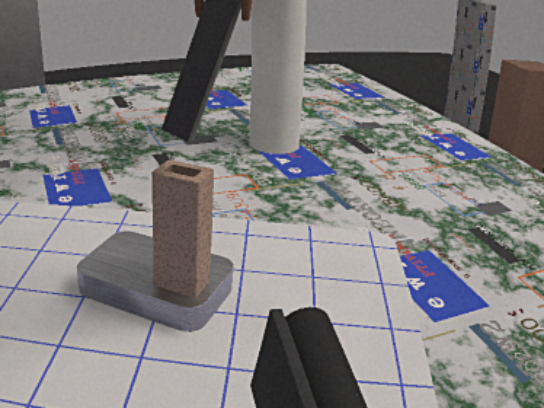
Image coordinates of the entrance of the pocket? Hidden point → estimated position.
[182, 170]
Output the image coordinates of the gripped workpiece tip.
[177, 134]
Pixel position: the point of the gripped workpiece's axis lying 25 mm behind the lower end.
[192, 91]
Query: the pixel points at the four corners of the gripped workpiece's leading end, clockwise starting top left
[160, 129], [167, 127], [193, 140], [187, 142]
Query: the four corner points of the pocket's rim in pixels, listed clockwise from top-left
[163, 170], [172, 164], [202, 170], [193, 177]
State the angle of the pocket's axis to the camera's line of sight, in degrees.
66.3
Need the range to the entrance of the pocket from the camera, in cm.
31.5 cm
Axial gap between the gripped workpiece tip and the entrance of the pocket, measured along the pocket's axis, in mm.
21 mm
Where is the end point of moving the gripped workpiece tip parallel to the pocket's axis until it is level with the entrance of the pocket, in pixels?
[177, 170]
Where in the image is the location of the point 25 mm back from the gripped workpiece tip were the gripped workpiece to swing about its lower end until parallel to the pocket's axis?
[176, 89]
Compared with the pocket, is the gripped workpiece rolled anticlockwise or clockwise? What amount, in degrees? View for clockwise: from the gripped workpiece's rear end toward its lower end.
1.3° anticlockwise
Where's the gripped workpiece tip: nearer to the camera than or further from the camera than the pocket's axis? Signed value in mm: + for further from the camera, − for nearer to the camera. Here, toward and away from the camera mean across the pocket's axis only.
-1
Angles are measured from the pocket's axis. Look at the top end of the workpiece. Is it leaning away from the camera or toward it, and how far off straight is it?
Away from the camera, 2.7 degrees
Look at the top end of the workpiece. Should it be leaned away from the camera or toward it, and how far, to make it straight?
Toward the camera, 2.7 degrees
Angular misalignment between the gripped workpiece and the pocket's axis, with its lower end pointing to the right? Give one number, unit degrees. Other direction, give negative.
-19.3
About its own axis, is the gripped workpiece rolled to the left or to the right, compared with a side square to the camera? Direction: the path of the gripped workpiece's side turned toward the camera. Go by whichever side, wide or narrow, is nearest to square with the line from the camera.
Left
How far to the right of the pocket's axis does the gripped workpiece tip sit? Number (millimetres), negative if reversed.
-3
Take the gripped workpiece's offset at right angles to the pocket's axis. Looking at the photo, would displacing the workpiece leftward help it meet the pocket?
No
